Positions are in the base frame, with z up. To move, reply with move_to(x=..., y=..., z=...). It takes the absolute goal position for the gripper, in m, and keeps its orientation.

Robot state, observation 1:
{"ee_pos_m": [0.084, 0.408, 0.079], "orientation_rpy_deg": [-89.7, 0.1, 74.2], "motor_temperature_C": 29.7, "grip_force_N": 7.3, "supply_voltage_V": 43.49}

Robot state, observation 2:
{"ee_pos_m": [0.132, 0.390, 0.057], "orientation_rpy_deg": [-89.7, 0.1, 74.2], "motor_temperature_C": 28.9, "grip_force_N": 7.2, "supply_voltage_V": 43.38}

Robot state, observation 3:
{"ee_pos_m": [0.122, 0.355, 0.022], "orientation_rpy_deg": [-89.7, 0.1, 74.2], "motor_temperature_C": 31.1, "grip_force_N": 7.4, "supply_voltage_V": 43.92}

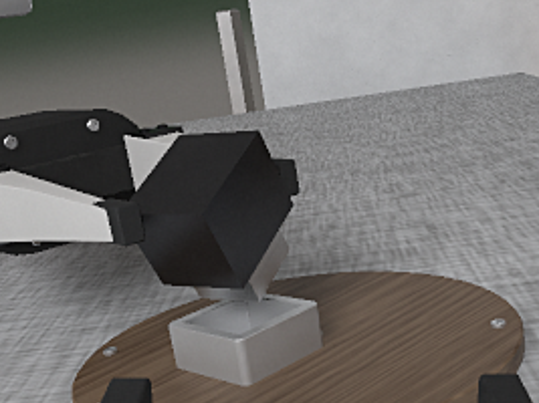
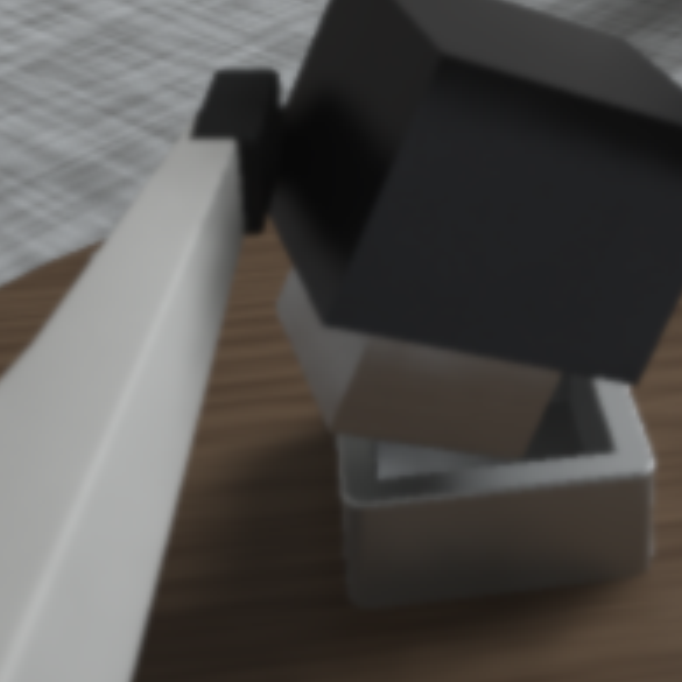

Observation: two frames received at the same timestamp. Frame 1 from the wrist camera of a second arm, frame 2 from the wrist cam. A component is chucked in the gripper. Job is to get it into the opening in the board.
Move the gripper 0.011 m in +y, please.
move_to(x=0.122, y=0.366, z=0.022)
